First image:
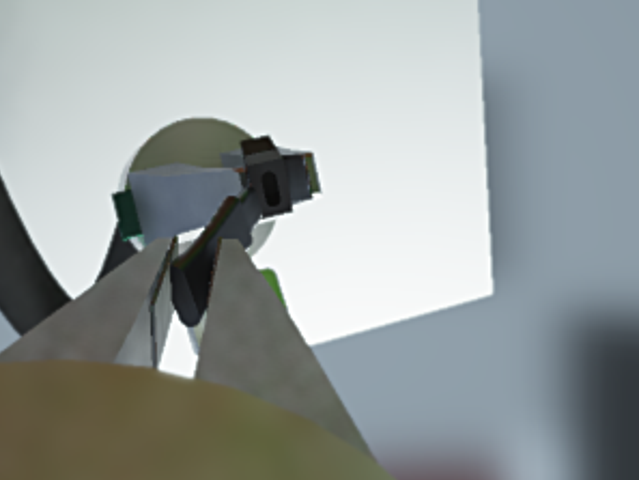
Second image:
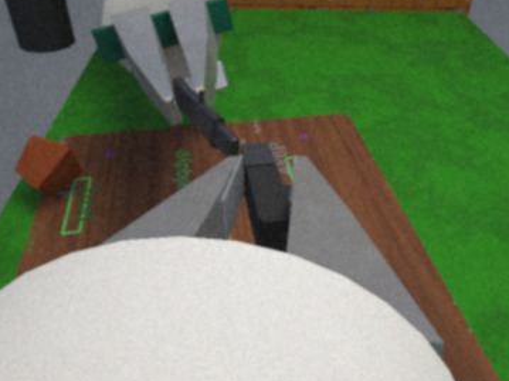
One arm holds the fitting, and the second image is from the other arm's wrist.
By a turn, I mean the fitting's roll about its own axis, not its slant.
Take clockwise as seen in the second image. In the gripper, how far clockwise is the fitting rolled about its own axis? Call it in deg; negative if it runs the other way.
18

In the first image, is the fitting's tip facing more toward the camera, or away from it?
away
